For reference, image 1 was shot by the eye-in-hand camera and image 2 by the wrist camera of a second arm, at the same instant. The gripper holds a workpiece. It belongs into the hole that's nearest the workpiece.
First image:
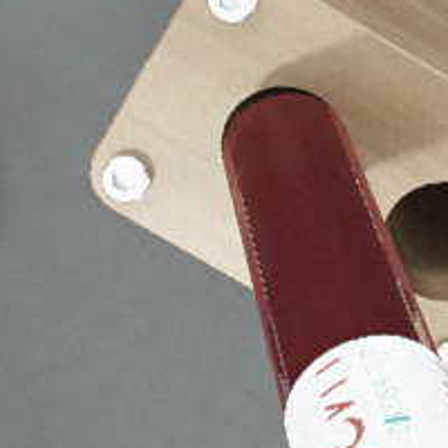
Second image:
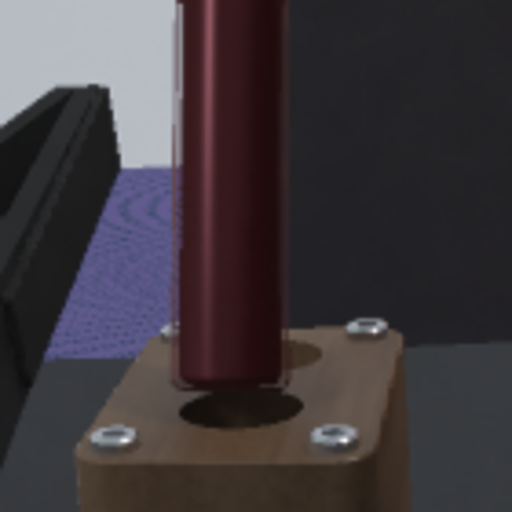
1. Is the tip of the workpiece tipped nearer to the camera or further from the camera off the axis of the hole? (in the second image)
Nearer
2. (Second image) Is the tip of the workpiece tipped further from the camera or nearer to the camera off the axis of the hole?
Nearer
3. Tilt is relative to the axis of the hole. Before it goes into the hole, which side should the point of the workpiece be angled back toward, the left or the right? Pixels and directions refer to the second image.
It should be angled back toward the right.
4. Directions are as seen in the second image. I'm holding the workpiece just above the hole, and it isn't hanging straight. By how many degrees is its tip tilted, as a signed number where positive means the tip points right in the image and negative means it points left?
-4°
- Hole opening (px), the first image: [285, 148]
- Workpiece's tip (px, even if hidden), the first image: [284, 146]
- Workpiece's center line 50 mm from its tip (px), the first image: [359, 374]
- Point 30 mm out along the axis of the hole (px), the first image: [236, 226]
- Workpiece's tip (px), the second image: [230, 389]
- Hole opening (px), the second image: [241, 408]
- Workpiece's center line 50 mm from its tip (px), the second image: [231, 34]
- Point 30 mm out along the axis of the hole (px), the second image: [227, 195]
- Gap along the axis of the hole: 2.9 mm
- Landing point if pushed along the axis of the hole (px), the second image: [231, 409]
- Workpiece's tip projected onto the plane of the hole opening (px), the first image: [288, 139]
